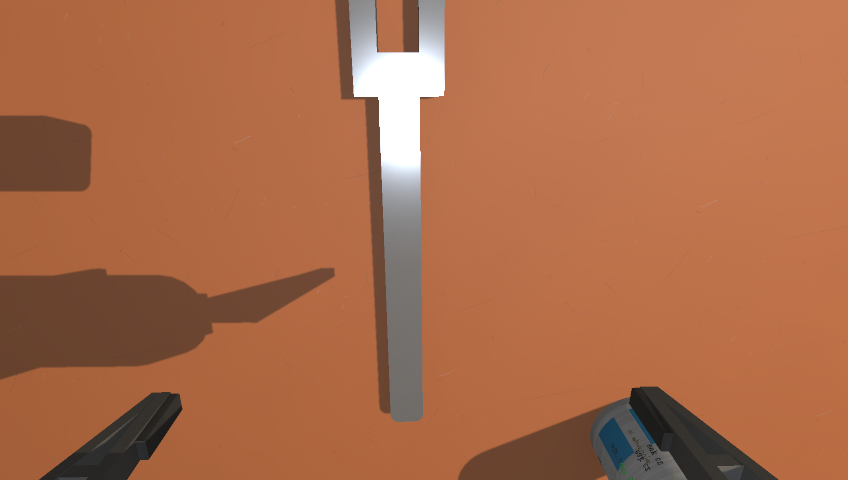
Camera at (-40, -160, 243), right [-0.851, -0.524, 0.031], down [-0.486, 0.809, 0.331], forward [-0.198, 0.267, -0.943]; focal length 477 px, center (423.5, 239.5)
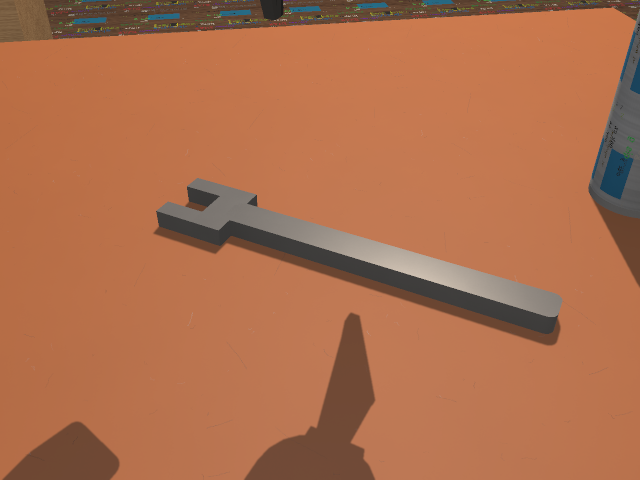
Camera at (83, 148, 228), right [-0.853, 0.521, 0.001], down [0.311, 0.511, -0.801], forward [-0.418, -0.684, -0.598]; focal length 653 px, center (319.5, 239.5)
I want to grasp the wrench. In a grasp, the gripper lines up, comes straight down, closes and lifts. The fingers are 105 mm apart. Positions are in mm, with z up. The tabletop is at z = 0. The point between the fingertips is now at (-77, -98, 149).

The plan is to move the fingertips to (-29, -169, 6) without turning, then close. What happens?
It swings in the fingers, since they grip too far from its center of mass.
